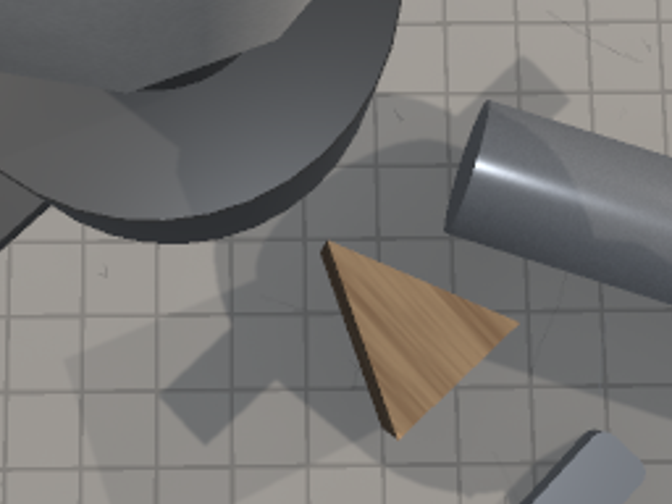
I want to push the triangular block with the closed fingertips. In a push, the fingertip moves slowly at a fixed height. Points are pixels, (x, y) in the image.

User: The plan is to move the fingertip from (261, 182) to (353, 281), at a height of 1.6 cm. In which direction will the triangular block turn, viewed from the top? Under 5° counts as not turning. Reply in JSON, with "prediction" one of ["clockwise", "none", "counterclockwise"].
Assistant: {"prediction": "none"}
